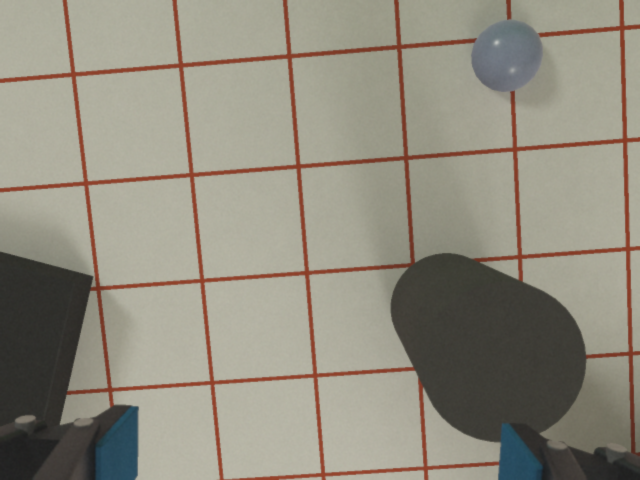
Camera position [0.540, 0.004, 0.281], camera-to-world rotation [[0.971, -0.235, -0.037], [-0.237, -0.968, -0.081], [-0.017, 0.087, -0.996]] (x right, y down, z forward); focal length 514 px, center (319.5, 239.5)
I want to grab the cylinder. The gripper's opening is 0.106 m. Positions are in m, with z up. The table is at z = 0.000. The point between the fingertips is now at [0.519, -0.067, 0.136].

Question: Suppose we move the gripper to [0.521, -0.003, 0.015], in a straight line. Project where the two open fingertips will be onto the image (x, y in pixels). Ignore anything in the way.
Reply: [194, 212] and [398, 221]

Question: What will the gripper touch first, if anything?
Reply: The cylinder

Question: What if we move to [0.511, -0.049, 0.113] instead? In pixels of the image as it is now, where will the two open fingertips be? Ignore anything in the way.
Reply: [123, 362] and [438, 377]

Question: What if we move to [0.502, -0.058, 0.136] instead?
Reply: [75, 424] and [434, 441]

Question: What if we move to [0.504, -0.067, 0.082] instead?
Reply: [151, 384] and [415, 397]

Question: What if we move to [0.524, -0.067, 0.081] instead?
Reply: [200, 372] and [464, 384]

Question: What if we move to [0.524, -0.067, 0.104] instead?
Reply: [182, 395] and [480, 409]

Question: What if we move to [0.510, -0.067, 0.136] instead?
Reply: [108, 447] and [467, 464]
